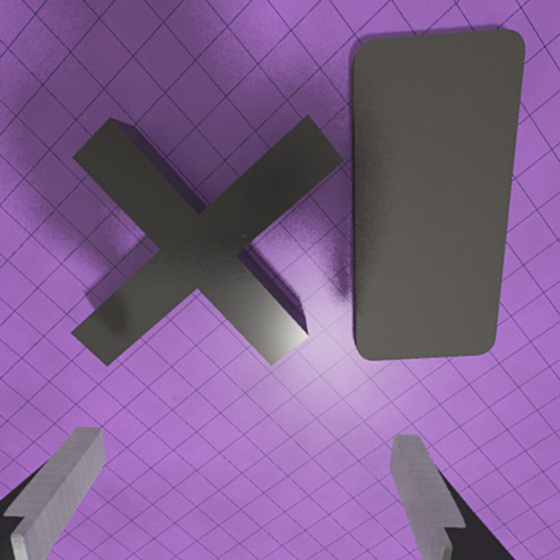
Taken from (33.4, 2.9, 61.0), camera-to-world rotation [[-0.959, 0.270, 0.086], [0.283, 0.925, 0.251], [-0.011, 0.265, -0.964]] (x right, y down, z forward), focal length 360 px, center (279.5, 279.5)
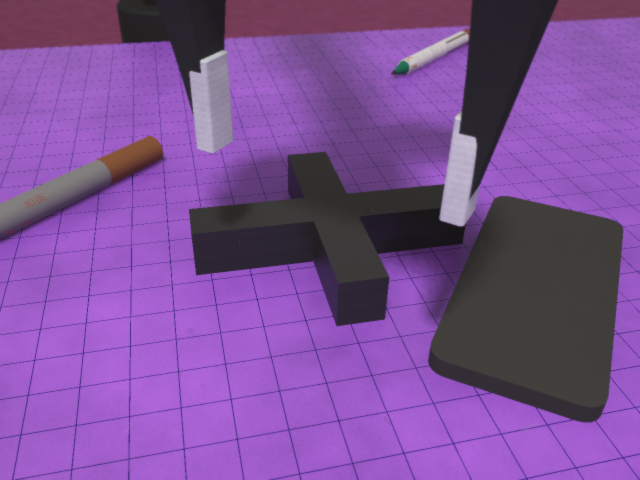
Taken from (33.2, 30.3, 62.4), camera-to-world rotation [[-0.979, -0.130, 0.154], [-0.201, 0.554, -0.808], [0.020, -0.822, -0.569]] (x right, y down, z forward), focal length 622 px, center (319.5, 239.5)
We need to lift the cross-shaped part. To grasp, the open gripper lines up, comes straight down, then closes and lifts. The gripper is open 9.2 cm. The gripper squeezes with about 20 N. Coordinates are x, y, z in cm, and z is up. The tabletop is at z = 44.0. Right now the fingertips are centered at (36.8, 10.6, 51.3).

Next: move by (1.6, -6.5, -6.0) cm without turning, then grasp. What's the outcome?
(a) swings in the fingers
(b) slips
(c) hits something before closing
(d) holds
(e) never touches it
d
